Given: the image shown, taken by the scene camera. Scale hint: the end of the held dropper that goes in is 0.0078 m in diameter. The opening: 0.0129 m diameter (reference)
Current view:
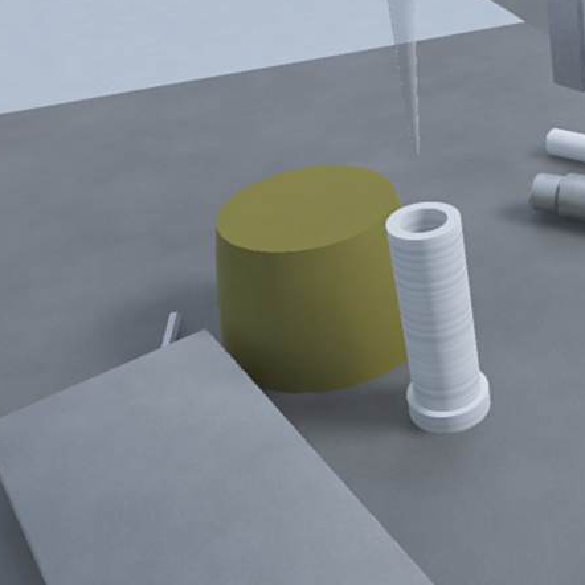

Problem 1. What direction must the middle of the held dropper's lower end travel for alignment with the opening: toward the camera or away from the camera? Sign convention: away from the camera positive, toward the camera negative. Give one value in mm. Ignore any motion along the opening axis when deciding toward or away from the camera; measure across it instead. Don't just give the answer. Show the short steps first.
Lower end at (415, 152), opening at (423, 220)
Gap along the axis ≈ 20.3 mm
Pushed straight in, it lands at (426, 223)
Its miss has a component of 3.2 px toward the camera
Scale that way ≈ 1.88 px/mm
Offset = 3.2 / 1.88 = 1.7 mm
Answer: 1.7
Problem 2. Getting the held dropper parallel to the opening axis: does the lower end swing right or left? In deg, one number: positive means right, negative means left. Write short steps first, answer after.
Lower end at (415, 152)
30 mm back along its center line: (404, 37)
If it were straight, that would be at (399, 37)
The difference has a component of 4.9 px right
At about 4.3 px/mm, that's 4.9 / 4.3 = 1.1 mm
Its top leans asin(1.1 / 30) = 2° that way, so its lower end points left
Answer: 2
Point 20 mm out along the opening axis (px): (413, 150)
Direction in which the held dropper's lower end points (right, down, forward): [0.04, 0.87, 0.49]
